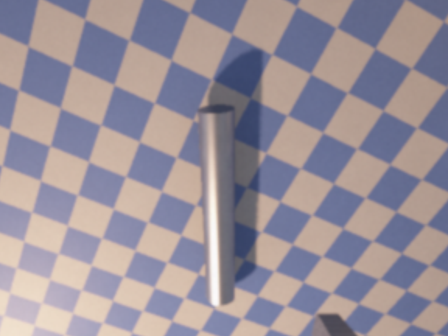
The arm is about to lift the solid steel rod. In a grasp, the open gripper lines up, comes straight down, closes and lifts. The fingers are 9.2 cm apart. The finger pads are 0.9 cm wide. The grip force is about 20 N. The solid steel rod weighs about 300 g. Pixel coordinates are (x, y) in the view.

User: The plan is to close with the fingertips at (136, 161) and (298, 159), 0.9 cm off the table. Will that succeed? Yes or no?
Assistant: Yes
